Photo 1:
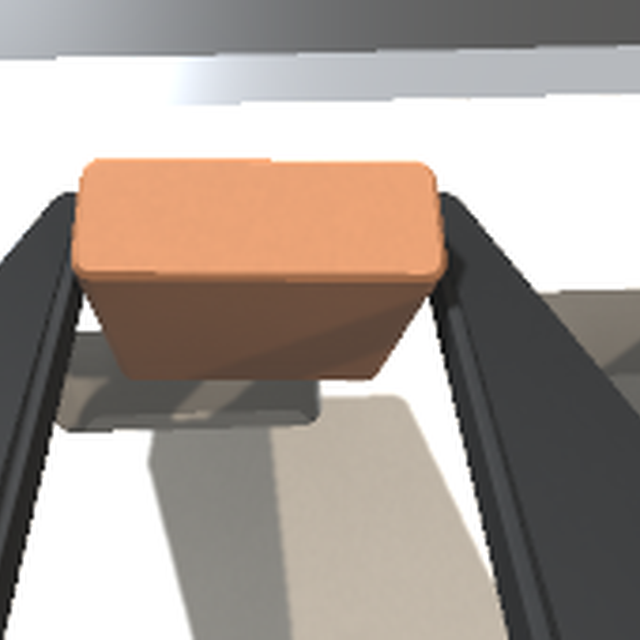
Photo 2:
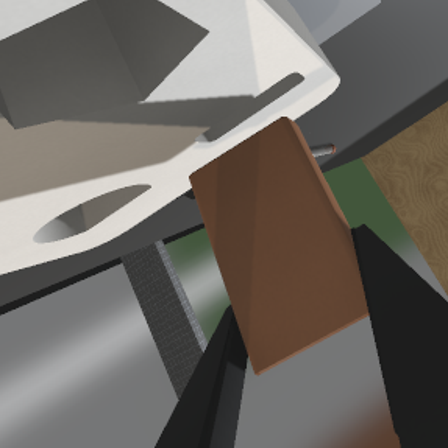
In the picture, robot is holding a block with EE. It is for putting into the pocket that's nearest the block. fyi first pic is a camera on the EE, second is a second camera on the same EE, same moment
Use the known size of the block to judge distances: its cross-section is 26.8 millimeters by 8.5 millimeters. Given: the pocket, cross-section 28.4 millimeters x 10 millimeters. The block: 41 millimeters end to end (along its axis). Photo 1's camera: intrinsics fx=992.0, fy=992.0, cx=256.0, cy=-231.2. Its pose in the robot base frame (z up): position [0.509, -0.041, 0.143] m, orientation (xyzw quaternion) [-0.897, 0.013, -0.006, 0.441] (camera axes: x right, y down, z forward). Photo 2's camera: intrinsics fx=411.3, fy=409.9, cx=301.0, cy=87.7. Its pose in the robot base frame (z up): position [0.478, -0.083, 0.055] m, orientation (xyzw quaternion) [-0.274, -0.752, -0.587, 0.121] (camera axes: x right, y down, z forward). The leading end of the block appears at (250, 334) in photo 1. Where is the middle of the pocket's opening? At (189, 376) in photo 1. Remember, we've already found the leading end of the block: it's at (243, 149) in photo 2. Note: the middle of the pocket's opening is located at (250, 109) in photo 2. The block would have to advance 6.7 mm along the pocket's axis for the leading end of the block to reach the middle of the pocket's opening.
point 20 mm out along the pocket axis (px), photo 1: (180, 288)
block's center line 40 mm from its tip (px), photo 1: (258, 221)
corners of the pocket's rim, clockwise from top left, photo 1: (62, 331), (317, 323), (324, 425), (50, 434)
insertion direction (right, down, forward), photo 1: [0.00, 0.79, 0.61]
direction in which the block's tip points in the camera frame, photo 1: [-0.02, 0.64, 0.76]
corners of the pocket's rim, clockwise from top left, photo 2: (190, 141), (294, 70), (307, 78), (211, 142)
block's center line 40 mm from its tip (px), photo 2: (320, 332)
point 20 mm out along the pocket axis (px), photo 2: (294, 186)
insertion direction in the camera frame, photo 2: [-0.50, -0.82, 0.28]
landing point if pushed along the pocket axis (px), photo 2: (229, 125)
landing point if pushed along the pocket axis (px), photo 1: (250, 361)
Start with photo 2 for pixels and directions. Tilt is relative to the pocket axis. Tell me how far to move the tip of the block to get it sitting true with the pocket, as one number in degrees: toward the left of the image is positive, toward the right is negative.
5°
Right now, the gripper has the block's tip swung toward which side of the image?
Right
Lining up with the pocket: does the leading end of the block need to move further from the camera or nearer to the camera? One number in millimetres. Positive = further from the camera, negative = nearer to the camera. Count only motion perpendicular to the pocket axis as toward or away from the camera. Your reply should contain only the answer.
-3.3
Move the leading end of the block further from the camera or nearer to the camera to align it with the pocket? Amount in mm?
nearer, 3.3 mm
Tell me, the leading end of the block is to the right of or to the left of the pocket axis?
left
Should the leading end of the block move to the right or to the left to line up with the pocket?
right
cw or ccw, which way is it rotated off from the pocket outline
cw
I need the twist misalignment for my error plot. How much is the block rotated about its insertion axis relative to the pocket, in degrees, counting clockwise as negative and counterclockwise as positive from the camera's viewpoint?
-2°
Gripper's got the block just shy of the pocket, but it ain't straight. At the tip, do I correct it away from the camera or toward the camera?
Toward
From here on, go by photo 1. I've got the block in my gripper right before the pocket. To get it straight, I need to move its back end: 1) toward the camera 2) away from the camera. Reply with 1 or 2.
2
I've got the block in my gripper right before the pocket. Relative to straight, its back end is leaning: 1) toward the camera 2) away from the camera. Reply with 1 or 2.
1
